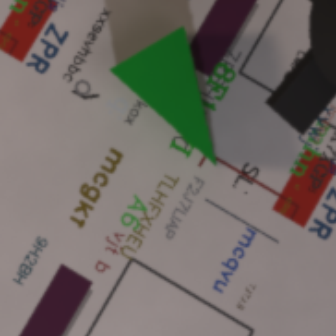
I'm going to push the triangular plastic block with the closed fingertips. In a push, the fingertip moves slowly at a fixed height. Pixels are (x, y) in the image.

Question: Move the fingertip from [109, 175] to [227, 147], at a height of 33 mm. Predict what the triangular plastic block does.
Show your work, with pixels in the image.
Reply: In the image, it goes mostly right.
The center of mass is at [171, 89].
The push's line passes below the center of mass.
Pushing right, below the center of mass, turns it counterclockwise.
Answer: It slides, and turns counterclockwise by about 20° (seen from above).
